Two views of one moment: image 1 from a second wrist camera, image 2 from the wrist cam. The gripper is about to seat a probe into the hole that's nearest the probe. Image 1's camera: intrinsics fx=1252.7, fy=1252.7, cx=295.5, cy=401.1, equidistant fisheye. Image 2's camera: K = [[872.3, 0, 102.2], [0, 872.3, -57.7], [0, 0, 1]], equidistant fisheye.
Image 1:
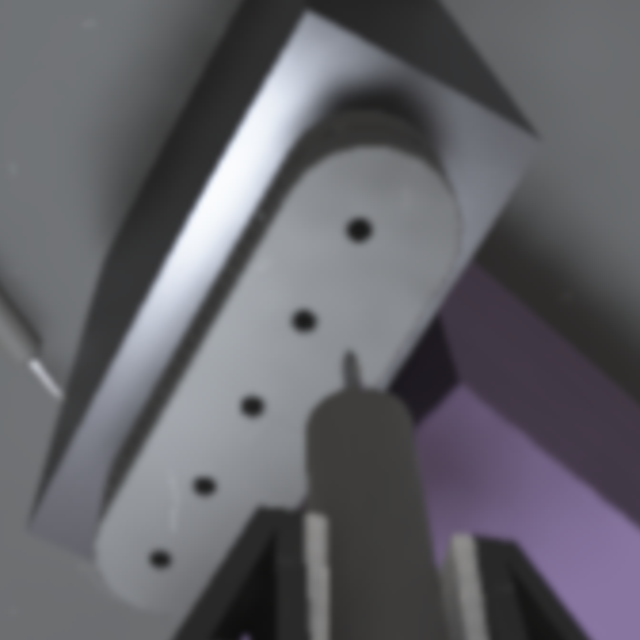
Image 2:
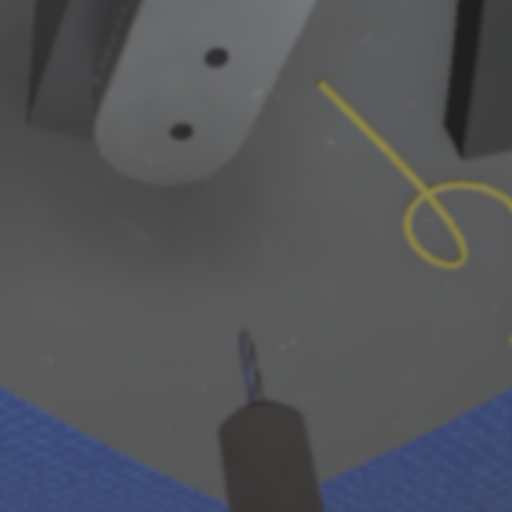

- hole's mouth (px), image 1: (359, 230)
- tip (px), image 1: (349, 349)
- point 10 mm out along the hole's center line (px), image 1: (365, 259)
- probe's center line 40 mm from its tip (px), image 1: (377, 602)
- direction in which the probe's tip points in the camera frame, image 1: [-0.02, -0.52, 0.86]
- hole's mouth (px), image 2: (181, 131)
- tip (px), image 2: (242, 325)
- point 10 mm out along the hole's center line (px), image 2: (188, 174)
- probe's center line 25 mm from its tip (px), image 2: (273, 494)
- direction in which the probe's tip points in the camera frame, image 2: [-0.03, -0.43, 0.90]
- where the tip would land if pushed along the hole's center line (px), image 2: (207, 134)
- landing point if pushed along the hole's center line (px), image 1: (330, 219)
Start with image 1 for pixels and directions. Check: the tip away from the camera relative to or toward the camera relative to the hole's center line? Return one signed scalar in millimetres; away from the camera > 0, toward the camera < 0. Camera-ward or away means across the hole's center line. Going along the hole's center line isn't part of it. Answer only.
-2
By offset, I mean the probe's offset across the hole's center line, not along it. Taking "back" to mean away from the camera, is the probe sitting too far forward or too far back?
too far forward
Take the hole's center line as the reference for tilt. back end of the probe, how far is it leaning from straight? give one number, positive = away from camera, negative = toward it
+2°
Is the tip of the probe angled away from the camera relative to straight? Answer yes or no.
no
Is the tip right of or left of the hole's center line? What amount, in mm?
left, 4 mm
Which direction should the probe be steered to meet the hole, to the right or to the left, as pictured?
It should be steered to the right.
